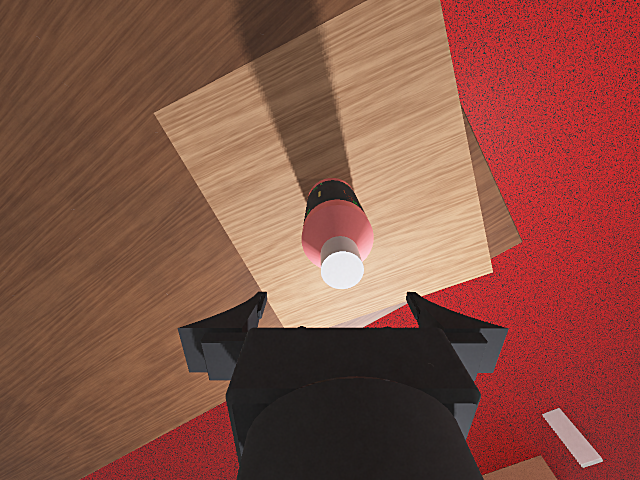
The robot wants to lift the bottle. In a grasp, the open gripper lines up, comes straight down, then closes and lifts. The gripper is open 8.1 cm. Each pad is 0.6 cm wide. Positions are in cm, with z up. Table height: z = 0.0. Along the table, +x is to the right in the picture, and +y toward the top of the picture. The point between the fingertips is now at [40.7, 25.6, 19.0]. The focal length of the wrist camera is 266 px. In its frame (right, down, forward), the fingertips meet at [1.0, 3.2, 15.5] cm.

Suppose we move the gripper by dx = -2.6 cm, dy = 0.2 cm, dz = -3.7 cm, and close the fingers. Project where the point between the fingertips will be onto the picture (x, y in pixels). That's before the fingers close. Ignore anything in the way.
[297, 262]

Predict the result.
A finger hits the bottle on the way in.
